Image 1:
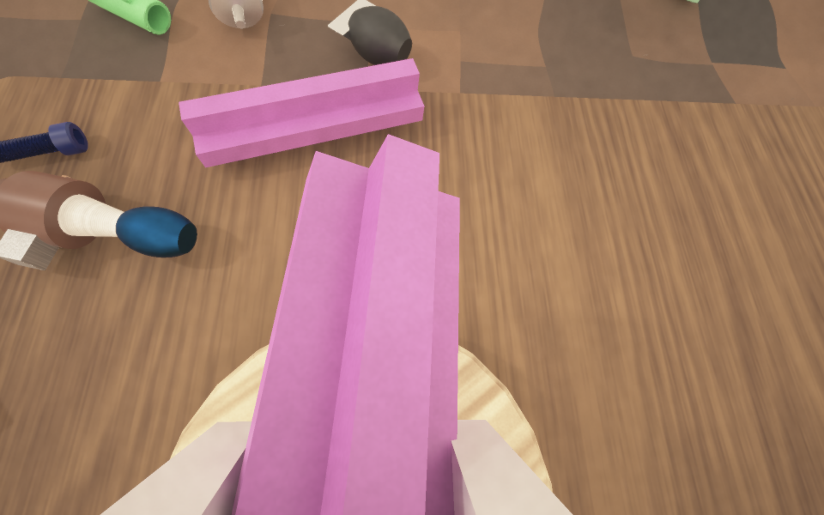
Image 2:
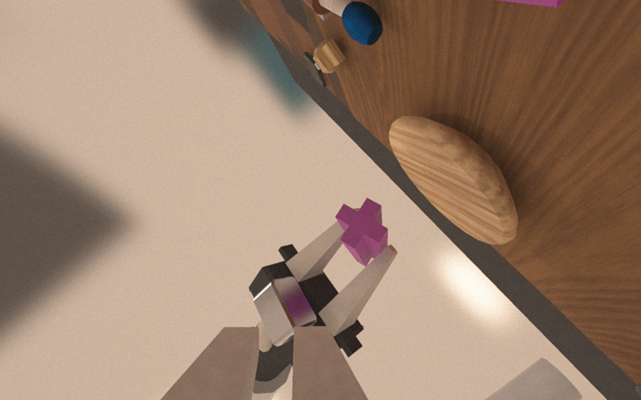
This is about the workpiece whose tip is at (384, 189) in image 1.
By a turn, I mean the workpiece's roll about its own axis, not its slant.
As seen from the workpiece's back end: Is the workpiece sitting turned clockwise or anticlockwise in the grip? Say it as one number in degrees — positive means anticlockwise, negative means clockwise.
-20

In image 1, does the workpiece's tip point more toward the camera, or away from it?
Away
